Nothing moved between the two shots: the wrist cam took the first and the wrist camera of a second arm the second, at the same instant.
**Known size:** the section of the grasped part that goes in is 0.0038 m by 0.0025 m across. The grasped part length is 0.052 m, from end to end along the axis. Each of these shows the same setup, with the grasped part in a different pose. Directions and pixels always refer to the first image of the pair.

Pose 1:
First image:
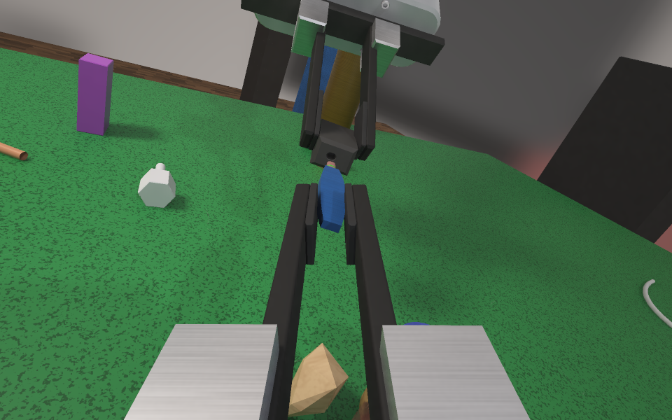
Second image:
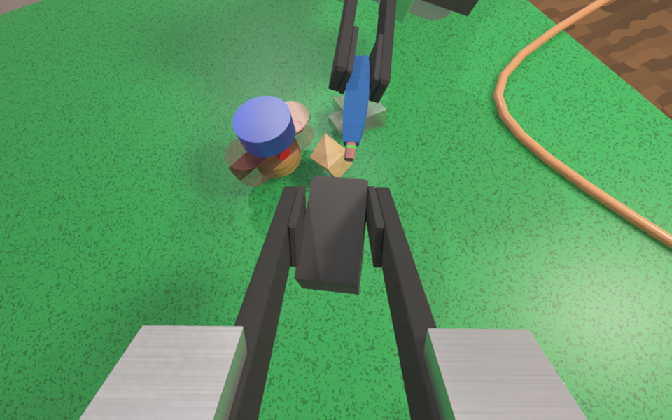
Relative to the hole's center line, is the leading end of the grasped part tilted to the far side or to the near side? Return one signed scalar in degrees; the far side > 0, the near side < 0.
-0.2

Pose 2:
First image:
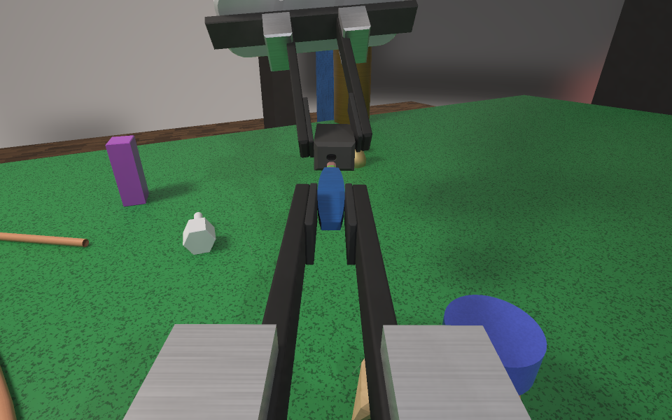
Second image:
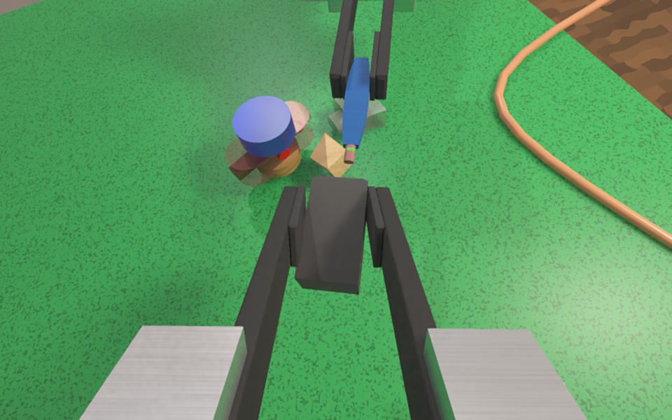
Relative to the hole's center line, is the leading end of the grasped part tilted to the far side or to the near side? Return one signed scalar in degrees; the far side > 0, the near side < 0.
0.0
